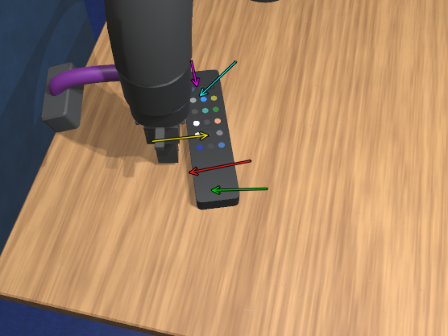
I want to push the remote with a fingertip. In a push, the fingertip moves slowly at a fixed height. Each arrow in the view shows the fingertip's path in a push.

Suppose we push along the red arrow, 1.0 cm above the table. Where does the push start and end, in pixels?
From (250, 160) to (190, 172)

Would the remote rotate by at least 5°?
Yes
